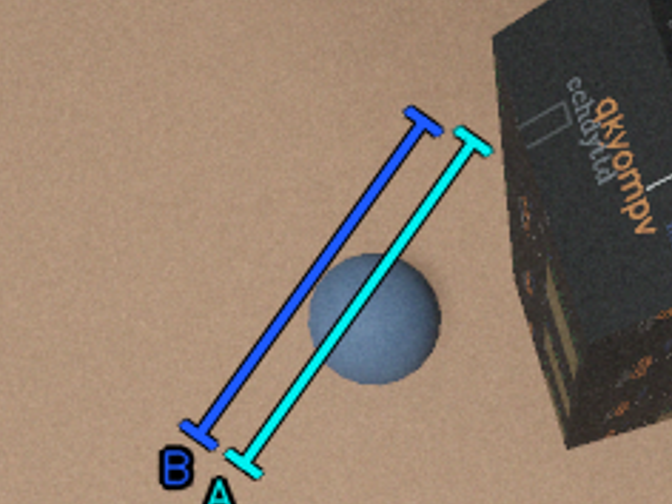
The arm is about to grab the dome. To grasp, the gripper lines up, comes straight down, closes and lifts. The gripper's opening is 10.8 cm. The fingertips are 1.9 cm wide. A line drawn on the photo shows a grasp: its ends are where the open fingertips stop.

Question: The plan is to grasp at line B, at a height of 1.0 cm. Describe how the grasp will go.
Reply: It slips out as the fingers close.
